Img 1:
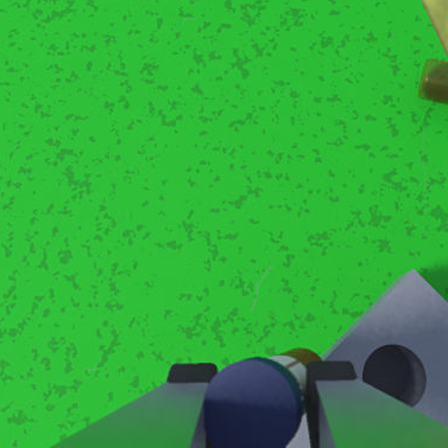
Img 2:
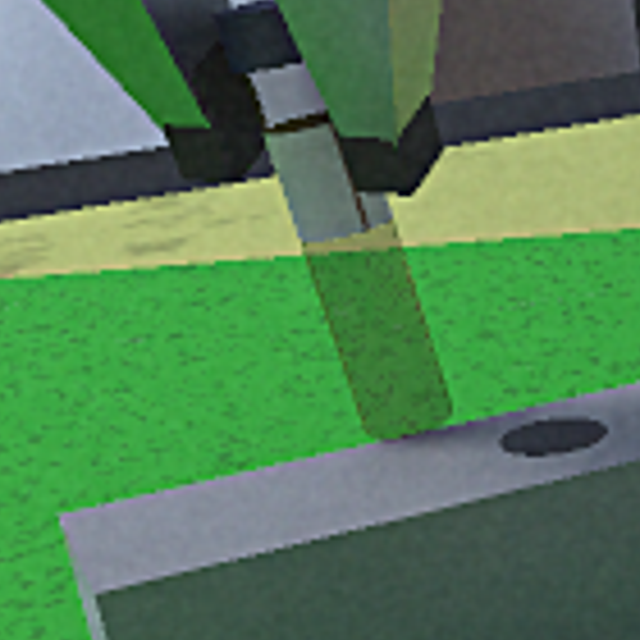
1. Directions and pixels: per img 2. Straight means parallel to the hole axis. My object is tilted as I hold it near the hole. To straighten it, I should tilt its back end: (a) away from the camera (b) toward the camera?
b

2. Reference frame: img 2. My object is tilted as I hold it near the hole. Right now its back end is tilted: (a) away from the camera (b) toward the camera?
a

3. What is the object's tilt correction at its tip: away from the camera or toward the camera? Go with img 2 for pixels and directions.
The tip needs 2° away from the camera.

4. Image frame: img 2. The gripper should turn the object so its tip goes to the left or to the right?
So the tip goes to the left.

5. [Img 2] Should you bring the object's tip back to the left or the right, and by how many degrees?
The left, 7°

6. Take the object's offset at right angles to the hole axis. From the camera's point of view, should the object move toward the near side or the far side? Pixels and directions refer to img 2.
Toward the near side.

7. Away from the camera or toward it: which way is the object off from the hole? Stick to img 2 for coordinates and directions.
away

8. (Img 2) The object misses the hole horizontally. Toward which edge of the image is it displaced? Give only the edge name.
left

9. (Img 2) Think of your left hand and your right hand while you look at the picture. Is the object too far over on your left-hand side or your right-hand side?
It's too far over on the left-hand side.

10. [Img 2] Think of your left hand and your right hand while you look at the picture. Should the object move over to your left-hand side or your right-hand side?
It should move over to the right-hand side.
